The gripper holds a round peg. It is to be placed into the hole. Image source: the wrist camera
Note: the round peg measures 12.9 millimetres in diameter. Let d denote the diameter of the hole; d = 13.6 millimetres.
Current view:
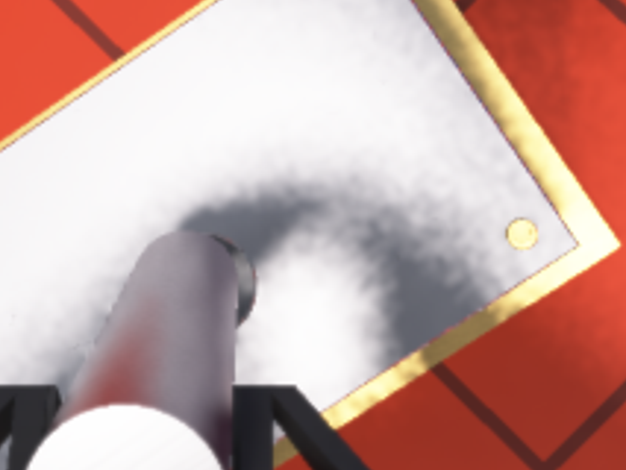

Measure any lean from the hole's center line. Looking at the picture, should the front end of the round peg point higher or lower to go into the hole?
lower
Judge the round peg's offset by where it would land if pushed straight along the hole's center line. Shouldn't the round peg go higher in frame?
No
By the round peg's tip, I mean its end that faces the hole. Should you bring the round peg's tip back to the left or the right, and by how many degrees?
The right, 8°
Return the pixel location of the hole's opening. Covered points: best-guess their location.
[203, 285]
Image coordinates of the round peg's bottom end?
[185, 282]
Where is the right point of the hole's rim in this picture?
[253, 286]
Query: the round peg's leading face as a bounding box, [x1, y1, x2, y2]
[132, 230, 238, 335]
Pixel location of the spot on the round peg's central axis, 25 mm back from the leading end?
[174, 322]
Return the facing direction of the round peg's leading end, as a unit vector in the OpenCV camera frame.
[0.00, -0.07, 1.00]
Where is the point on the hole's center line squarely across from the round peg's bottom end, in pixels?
[177, 299]
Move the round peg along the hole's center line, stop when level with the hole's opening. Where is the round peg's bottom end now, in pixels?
[210, 270]
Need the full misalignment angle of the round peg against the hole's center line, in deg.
9
